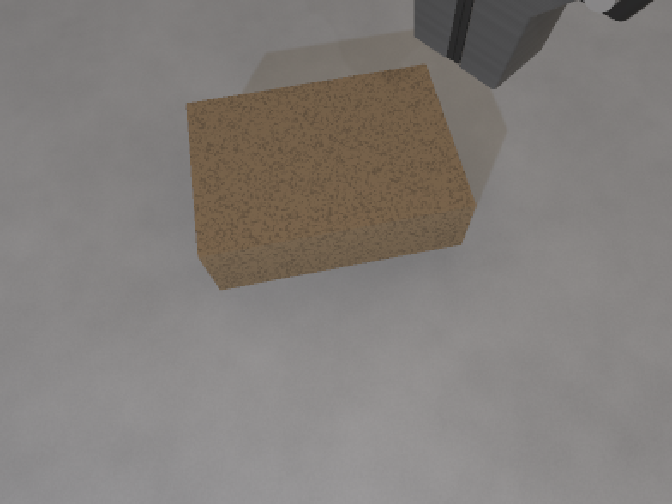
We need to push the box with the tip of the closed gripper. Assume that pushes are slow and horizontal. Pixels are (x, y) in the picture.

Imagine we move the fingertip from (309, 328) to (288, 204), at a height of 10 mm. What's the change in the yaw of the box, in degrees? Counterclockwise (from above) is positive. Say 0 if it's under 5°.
-37

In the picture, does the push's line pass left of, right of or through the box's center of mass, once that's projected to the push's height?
Left of it

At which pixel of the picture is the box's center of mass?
(325, 174)

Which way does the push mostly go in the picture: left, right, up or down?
up
